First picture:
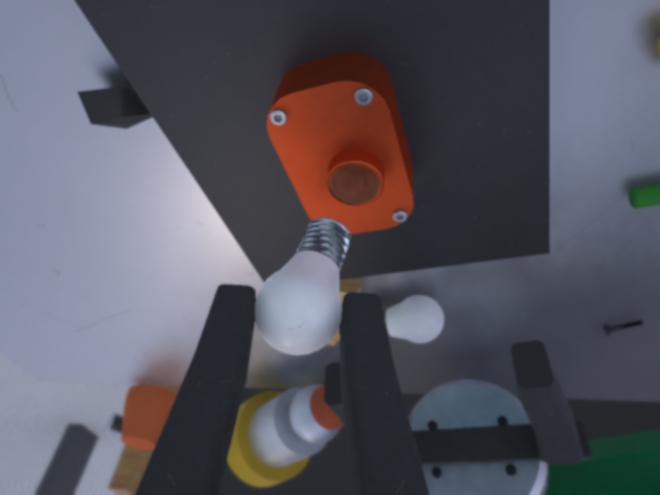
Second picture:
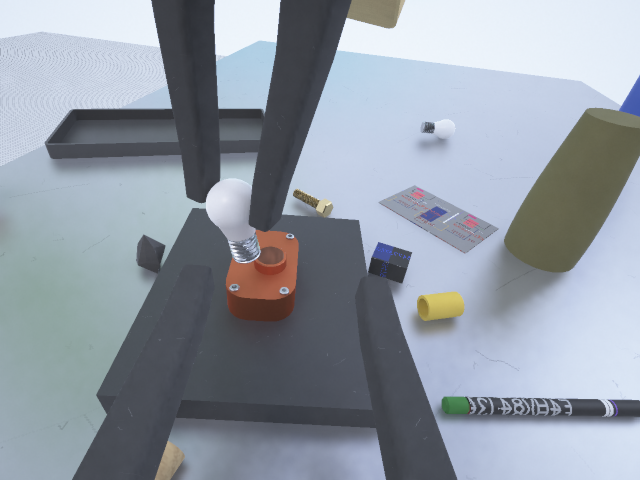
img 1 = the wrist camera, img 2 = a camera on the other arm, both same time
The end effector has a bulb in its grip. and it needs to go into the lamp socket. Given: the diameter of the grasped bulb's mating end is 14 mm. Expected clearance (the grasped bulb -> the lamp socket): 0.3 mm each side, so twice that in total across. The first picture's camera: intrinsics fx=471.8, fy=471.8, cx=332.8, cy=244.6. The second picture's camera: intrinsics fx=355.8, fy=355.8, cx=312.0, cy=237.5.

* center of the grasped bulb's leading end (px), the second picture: (247, 255)
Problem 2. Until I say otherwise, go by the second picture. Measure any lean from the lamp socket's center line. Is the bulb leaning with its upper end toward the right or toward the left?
Its upper end is leaning toward the left.
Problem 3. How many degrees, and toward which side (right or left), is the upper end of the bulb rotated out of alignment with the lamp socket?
10° to the left
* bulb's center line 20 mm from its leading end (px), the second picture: (237, 221)
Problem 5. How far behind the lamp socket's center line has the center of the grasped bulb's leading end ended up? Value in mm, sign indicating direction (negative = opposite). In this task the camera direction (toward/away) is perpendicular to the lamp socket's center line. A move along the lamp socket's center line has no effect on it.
-8
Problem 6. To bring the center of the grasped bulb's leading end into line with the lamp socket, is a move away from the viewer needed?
yes
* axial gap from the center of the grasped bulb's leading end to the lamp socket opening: 8 mm
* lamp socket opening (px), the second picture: (270, 255)
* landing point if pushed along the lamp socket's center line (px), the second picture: (247, 266)
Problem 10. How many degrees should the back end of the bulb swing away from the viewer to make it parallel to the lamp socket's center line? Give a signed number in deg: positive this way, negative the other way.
-3
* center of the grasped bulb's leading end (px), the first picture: (329, 232)
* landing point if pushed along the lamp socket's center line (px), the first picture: (332, 214)
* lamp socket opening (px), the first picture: (354, 185)
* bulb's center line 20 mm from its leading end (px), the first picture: (309, 283)
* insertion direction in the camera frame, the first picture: [0.10, -0.73, 0.67]
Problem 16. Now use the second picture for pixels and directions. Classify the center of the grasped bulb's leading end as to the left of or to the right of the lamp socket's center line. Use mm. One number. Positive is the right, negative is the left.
-12
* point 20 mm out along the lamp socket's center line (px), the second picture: (270, 224)
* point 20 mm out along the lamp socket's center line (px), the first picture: (349, 233)
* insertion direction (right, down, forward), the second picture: [-0.08, 0.79, 0.61]
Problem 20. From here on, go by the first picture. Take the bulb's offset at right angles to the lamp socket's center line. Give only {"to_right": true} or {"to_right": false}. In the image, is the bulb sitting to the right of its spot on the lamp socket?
{"to_right": false}
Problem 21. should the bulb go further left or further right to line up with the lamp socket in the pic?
further right
